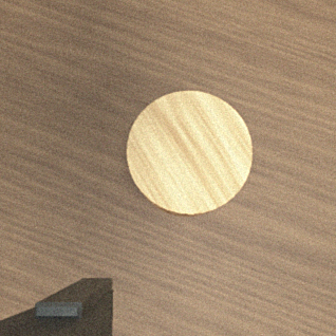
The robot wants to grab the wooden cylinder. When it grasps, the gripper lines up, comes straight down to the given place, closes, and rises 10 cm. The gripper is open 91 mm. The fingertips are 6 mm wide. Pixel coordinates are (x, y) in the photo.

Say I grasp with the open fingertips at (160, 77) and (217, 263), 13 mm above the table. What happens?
It's held firmly, and lifts cleanly.
